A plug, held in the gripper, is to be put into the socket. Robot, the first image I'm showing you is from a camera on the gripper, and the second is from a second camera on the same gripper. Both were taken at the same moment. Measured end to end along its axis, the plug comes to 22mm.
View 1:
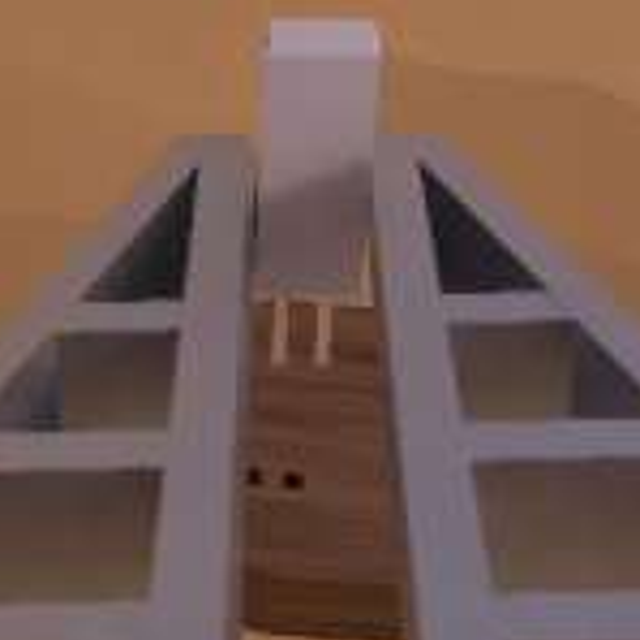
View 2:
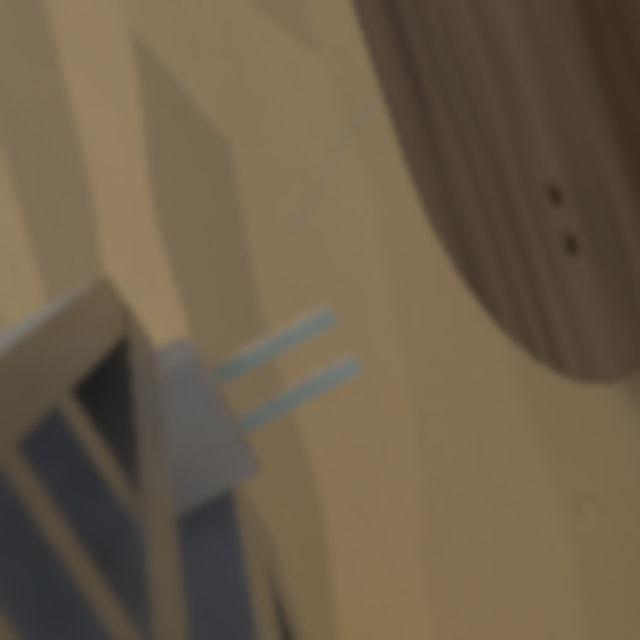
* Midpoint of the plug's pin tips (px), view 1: (299, 360)
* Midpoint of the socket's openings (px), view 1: (273, 477)
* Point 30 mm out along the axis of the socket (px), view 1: (373, 163)
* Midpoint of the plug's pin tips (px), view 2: (343, 338)
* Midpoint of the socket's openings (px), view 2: (562, 223)
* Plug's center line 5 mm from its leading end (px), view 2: (244, 390)
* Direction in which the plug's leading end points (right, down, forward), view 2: [0.89, -0.46, 0.04]
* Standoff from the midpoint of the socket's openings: 11.9 mm
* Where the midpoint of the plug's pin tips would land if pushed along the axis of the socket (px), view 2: (561, 232)
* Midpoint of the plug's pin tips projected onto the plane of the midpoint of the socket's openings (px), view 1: (265, 471)

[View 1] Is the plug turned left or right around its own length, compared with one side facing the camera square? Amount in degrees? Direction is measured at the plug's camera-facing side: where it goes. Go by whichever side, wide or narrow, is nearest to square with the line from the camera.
6° right

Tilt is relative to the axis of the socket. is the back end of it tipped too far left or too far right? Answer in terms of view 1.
left

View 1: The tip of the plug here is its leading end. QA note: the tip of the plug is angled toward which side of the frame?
Right

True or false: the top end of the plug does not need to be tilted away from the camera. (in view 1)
True

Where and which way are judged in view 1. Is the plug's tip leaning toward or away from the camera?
It's leaning toward the camera.

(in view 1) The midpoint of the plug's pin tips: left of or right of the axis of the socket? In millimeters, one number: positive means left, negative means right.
0.6

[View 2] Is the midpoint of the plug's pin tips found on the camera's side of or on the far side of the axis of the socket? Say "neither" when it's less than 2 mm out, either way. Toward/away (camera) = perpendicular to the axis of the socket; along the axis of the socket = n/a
neither

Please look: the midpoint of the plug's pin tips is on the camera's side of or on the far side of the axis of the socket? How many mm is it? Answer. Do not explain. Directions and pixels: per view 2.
0.5 mm to the far side
